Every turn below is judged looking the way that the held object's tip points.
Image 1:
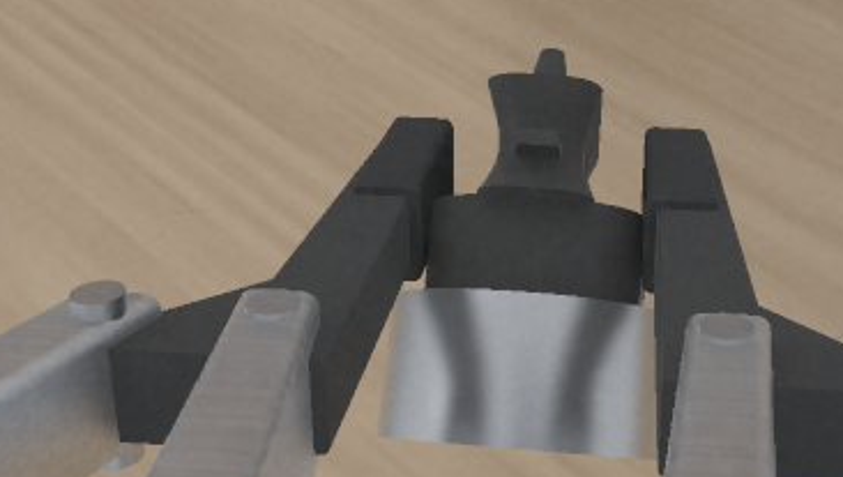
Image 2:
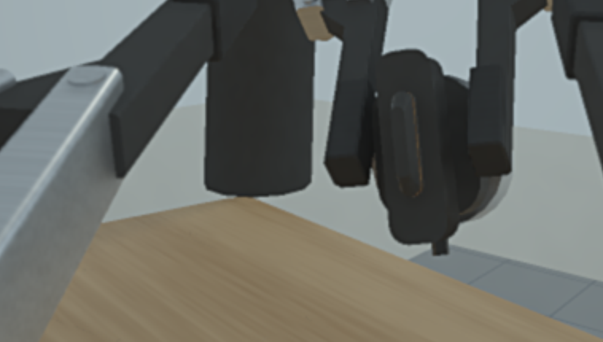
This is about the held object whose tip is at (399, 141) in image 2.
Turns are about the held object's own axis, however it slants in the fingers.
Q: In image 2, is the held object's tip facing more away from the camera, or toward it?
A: toward
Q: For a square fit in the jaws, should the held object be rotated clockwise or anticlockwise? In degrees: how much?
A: 2° anticlockwise
